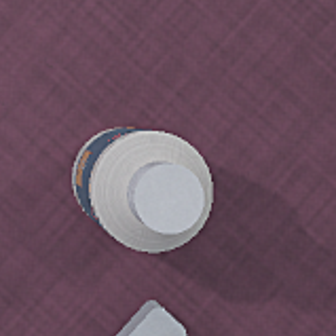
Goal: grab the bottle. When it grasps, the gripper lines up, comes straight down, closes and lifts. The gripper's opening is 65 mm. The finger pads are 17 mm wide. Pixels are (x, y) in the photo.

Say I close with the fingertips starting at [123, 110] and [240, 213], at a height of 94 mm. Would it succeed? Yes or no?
No
